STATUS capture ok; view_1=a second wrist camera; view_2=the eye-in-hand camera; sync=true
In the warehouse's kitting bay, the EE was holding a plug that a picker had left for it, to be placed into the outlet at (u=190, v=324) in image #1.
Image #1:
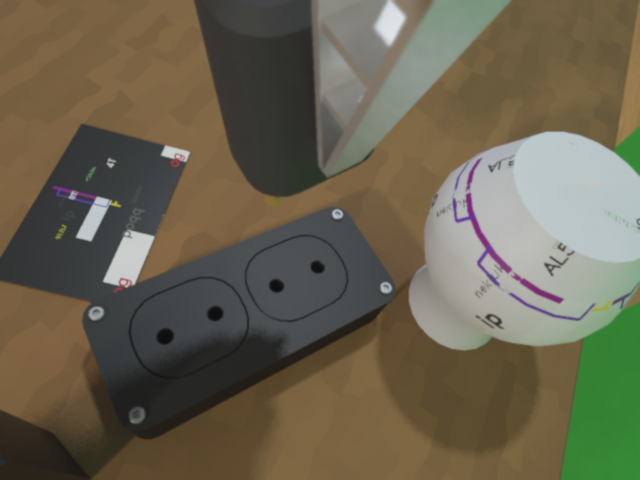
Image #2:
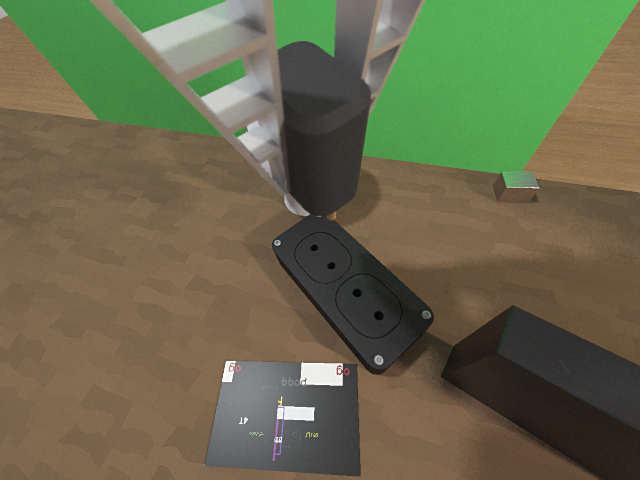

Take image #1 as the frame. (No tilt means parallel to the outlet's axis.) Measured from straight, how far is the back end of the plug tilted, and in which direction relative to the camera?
2°, toward the camera
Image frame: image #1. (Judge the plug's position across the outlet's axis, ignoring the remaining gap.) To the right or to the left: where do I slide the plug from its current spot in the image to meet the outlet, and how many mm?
To the left, 30.1 mm
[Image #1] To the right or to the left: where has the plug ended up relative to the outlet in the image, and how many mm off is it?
To the right, 30.1 mm
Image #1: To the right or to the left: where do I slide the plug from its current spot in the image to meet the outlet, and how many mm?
To the left, 30.1 mm
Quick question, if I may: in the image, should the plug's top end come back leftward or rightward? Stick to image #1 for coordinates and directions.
It should come back 10° rightward.
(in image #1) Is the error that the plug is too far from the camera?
Yes
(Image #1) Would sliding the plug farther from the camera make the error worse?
Yes
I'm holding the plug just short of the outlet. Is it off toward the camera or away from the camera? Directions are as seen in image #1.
It's off away from the camera.
